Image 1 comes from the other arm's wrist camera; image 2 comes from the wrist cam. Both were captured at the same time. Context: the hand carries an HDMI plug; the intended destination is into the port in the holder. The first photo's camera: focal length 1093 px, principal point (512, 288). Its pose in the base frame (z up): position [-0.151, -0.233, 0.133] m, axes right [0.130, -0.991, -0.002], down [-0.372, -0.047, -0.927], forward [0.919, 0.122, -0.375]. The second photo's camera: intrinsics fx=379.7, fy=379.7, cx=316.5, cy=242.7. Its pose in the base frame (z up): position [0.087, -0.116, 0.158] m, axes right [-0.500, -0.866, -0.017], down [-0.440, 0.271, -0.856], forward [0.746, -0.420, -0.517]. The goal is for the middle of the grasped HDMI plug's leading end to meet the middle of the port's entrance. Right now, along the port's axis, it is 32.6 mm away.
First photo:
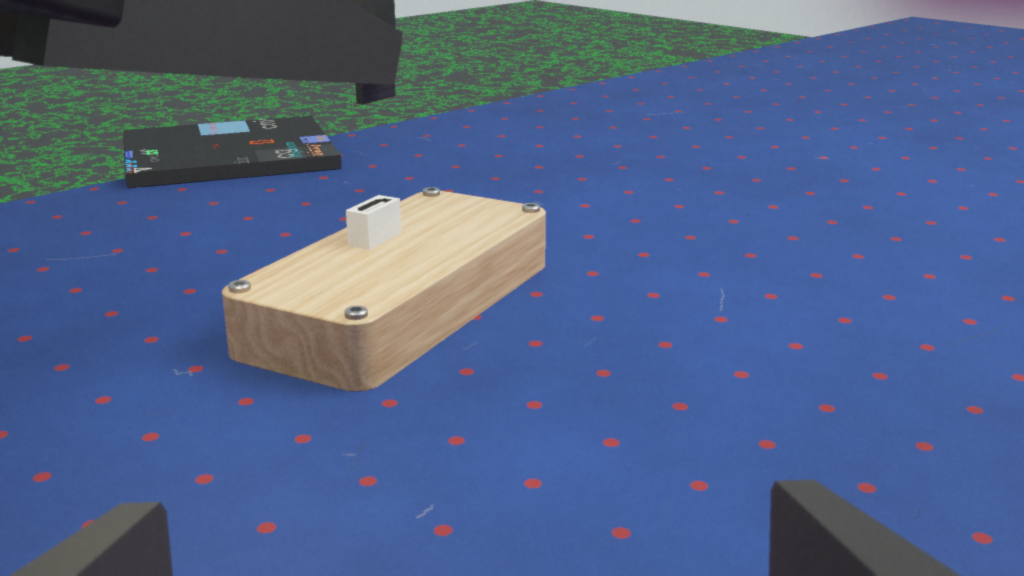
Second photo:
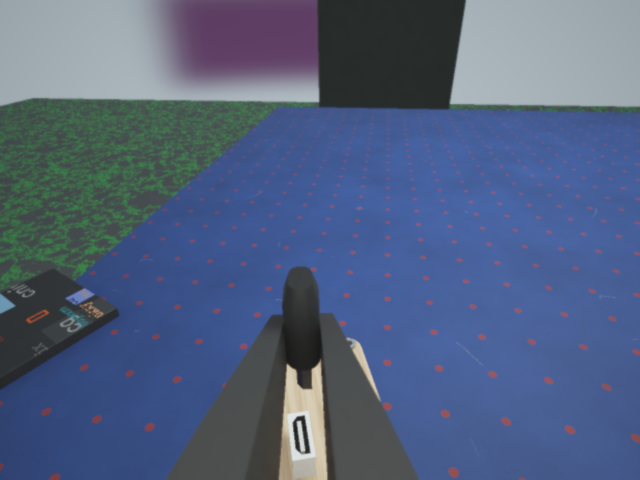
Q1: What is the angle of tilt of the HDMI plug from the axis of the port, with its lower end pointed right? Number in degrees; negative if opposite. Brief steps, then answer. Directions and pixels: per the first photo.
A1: Lower end at (374, 99)
20 mm back along its center line: (370, 30)
If it were straight, that would be at (370, 30)
The difference has a component of 0.0 px left
At about 3.51 px/mm, that's 0.0 / 3.51 = 0.0 mm
Its back end leans asin(0.0 / 20) = 0° that way
Final answer: 0
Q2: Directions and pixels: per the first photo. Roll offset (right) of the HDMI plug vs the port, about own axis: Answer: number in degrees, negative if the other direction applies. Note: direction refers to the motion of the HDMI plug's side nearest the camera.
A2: -8
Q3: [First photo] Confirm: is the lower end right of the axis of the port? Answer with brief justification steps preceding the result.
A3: Lower end at (374, 99), port at (373, 204)
Gap along the axis ≈ 32.6 mm
Pushed straight in, it lands at (379, 205)
Its miss has a component of 6.0 px right
Scale that way ≈ 3.3 px/mm
Offset = 6.0 / 3.3 = 1.8 mm
Final answer: yes
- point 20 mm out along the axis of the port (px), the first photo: (369, 140)
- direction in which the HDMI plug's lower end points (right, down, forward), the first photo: [0.00, 0.93, 0.38]
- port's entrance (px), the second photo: (300, 434)
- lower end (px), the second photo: (304, 370)
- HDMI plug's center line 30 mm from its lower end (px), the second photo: (300, 294)
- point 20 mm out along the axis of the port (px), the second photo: (298, 397)
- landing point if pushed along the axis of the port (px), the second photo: (307, 433)
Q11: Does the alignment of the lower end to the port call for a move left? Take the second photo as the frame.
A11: yes
